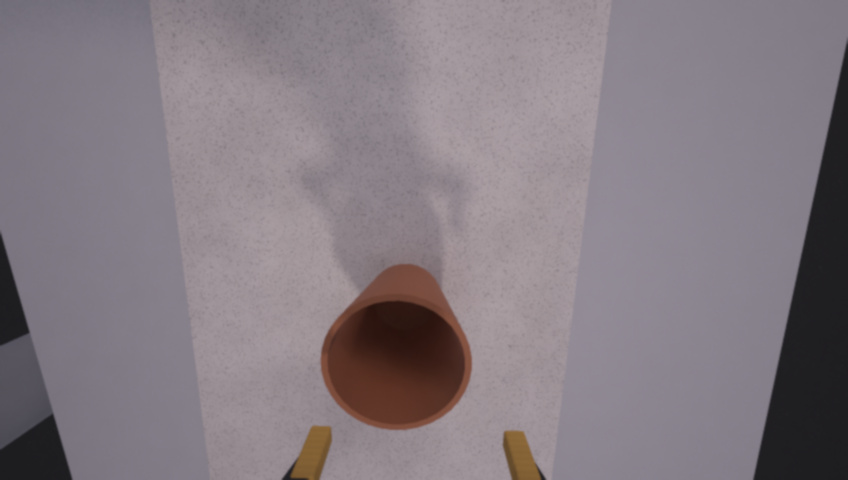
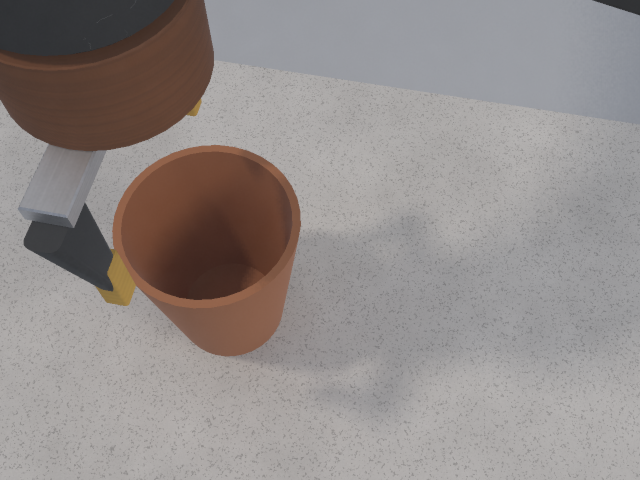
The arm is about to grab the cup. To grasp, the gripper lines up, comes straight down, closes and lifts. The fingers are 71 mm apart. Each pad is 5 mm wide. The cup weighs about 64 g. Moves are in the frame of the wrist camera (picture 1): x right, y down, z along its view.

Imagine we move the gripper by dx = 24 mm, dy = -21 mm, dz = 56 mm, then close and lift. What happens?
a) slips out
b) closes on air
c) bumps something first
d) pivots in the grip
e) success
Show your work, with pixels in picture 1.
Open fingertips: (398, 344) and (523, 347)
Their height above the table: 67 mm
Way in: clear.
The fingers overlap it by 23 mm from their tips.
Width at the pads: 6 mm
Once gripped, the pads press on it about 5° from head-on.
Weight: about 64 g
Center of mass: (402, 323), 36 mm horizontally from the middle of where it's gripped
The pads can hold that.
Answer: e

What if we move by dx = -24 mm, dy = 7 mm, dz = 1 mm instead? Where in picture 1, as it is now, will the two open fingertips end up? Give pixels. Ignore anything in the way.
(274, 449) and (444, 453)

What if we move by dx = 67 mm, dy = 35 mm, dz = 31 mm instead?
(481, 470) and (622, 474)

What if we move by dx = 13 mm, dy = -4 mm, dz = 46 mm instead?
(377, 382) and (508, 385)

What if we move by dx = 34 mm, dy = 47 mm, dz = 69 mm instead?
(416, 451) and (533, 454)

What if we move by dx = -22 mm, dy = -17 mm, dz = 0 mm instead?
(278, 394) and (449, 398)

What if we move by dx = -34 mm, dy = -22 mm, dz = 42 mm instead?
(287, 350) and (421, 353)

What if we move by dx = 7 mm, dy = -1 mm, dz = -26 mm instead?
(331, 472) and (538, 477)

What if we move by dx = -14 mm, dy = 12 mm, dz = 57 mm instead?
(332, 402) and (456, 405)
